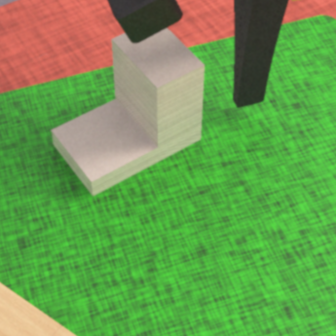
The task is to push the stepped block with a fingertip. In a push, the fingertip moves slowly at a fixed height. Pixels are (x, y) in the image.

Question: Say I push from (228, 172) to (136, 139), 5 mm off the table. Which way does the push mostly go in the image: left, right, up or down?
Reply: left

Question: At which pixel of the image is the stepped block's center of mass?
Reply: (145, 103)

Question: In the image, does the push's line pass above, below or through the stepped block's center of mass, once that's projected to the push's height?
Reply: Below it

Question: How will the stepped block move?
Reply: It slides, and turns clockwise by about 15° (seen from above).
